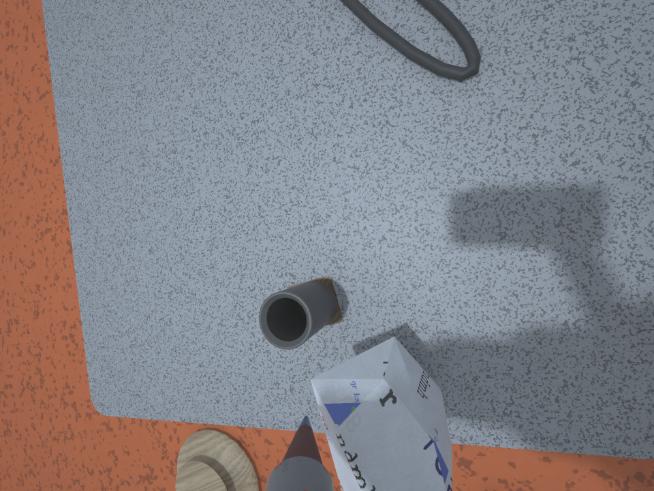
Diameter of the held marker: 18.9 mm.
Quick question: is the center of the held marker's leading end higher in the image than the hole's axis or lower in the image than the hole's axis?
lower

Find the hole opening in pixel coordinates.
x=284, y=320

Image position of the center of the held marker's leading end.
x=306, y=418

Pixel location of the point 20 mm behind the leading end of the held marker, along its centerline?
x=303, y=451

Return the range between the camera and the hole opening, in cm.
15.1 cm

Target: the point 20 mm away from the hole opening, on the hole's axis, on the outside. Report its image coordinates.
x=263, y=332

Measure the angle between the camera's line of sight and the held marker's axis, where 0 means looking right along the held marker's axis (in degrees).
29

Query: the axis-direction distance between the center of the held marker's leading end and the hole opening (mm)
15.8

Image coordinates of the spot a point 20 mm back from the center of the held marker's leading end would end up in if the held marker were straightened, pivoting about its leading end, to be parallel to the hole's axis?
x=284, y=449

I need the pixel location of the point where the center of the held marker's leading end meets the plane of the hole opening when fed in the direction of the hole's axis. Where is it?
x=318, y=399

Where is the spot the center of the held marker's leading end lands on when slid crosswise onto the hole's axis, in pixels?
x=268, y=329
